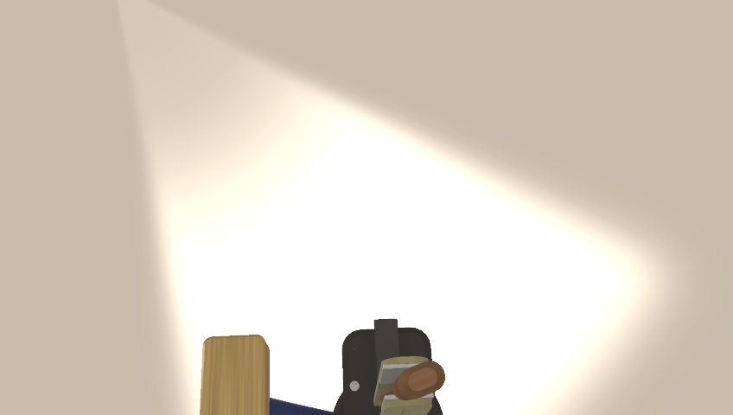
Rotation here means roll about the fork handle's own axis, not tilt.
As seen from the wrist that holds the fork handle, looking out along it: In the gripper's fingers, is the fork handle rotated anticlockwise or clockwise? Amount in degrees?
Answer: Clockwise, 19 degrees
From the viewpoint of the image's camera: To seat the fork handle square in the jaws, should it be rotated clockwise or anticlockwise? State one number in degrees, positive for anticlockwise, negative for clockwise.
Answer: -19
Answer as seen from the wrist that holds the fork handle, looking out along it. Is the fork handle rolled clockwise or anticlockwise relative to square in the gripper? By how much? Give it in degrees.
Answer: Clockwise, 19 degrees
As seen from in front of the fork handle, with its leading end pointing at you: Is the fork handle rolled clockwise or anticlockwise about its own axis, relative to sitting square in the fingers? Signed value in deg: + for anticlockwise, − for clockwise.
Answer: 19
